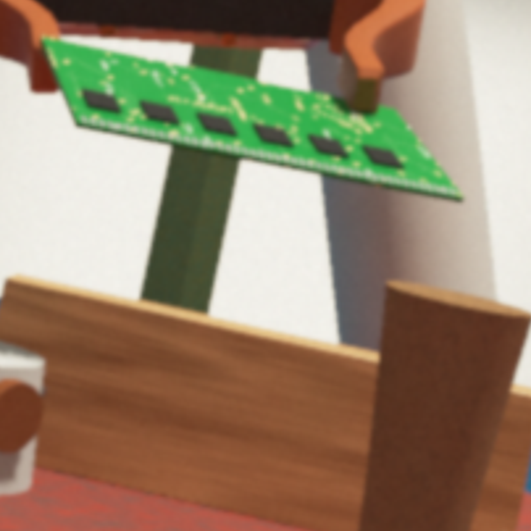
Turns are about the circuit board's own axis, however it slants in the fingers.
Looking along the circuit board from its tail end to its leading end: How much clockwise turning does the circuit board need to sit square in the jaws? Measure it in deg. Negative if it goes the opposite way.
10

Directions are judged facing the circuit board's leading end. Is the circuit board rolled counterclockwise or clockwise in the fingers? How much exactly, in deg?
Clockwise, 10°

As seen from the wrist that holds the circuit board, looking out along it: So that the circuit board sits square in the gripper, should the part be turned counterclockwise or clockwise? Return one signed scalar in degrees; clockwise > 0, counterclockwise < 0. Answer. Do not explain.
10

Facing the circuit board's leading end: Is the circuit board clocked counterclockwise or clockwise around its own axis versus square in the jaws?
Clockwise

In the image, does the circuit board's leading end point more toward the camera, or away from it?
Toward
